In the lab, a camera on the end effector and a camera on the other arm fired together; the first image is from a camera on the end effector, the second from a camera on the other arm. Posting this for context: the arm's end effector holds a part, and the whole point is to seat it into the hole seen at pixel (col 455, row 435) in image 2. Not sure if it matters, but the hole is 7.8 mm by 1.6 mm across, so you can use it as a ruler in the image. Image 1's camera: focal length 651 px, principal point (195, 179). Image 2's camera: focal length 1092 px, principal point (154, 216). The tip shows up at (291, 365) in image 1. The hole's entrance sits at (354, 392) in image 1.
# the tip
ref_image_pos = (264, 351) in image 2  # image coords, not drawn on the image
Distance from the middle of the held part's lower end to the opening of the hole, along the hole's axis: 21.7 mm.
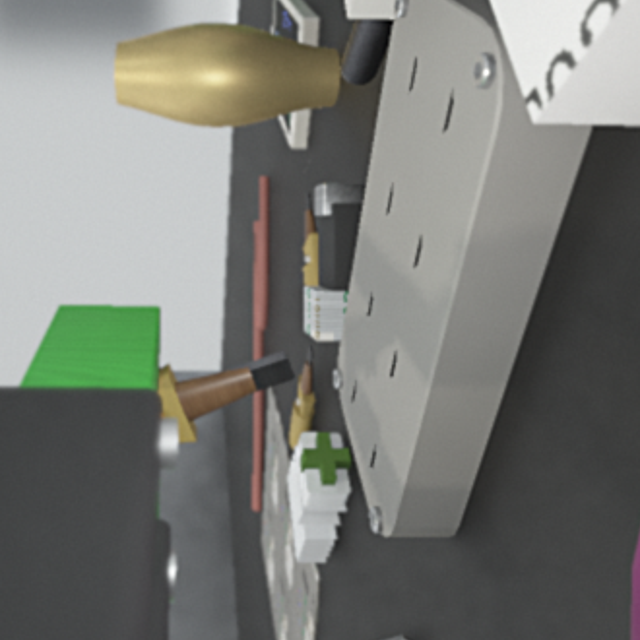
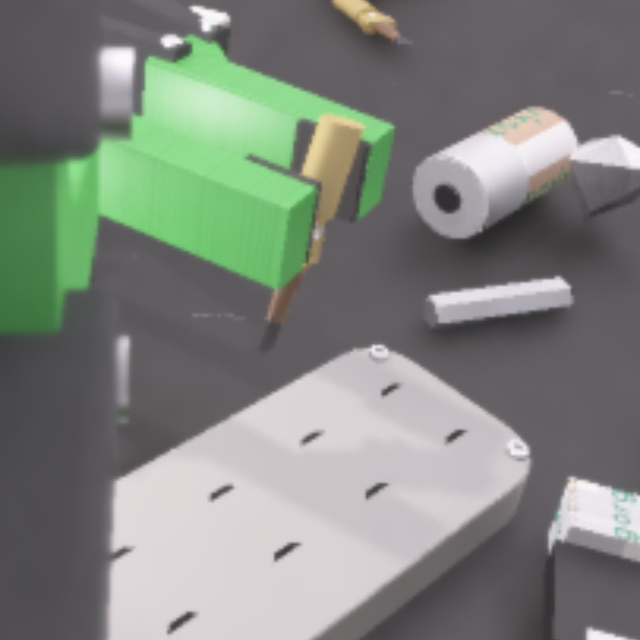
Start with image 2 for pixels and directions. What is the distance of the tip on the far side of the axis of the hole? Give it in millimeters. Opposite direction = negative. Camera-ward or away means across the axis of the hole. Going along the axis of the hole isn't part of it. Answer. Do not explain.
-13.5

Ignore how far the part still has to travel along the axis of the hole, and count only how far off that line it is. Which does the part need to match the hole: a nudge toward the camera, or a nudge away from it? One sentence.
It needs a nudge away from the camera.

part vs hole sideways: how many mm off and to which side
41.5 mm, left

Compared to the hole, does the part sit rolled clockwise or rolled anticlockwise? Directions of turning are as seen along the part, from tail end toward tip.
anticlockwise

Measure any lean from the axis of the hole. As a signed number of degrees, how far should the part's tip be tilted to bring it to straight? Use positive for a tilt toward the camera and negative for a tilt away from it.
-20.3°

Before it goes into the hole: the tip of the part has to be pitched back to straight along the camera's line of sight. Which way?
Away from the lens
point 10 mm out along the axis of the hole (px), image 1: (311, 392)
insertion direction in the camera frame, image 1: [1.00, 0.02, 0.02]
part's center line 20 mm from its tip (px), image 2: (295, 260)
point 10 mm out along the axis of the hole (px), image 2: (465, 400)
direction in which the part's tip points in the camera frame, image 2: [-0.28, 0.93, 0.26]
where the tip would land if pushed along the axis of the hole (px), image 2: (252, 428)
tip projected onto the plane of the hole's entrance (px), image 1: (416, 367)
